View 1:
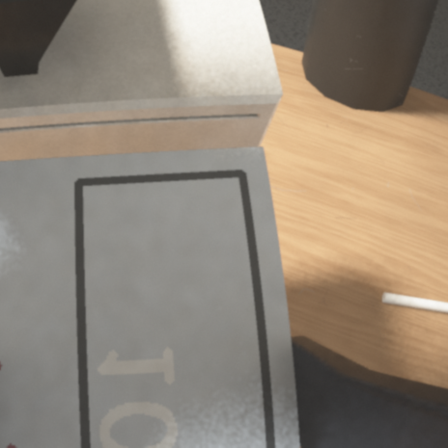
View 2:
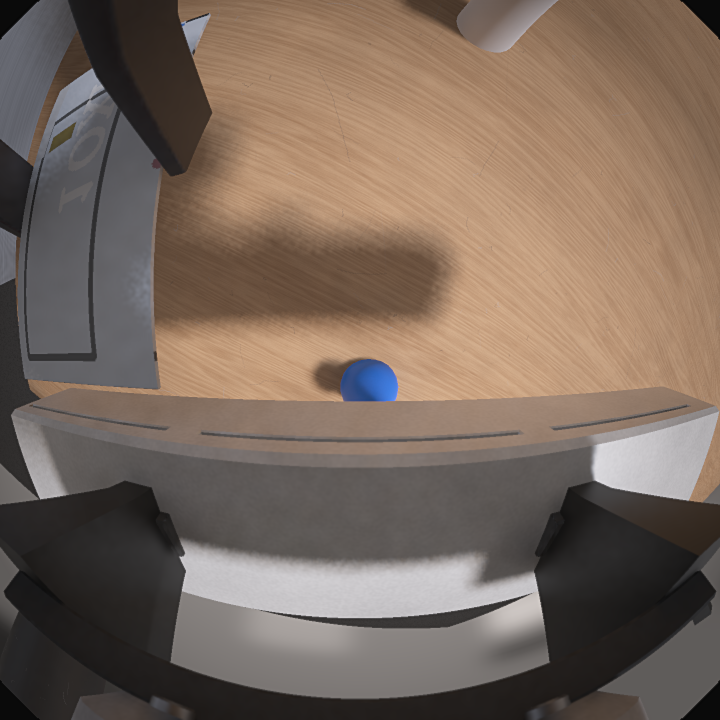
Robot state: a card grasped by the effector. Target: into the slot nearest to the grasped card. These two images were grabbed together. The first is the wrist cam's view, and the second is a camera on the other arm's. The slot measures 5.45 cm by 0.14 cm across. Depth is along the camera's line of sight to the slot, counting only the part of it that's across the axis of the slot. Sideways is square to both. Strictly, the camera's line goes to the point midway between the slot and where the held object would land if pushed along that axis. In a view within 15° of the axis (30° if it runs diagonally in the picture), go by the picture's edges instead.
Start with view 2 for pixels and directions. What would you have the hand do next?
It's lined up and straight, so push it straight in.

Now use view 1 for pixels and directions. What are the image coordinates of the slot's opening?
[128, 121]

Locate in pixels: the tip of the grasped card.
[129, 153]

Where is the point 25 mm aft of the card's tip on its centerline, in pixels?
[136, 278]

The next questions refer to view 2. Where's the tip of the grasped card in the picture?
[74, 383]

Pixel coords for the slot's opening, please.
[80, 415]

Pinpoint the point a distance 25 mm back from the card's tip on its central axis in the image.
[66, 266]

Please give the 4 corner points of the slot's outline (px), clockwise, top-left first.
[30, 406], [34, 404], [165, 426], [161, 429]

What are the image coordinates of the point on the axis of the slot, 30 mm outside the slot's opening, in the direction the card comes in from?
[65, 277]

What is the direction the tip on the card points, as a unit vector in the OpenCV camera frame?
[0.00, 0.98, 0.18]

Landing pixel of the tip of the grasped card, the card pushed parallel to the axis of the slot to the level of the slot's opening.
[80, 415]

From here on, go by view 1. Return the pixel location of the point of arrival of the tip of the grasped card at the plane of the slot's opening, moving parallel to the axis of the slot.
[127, 121]

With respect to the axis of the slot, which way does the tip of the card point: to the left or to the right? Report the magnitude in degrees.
0°
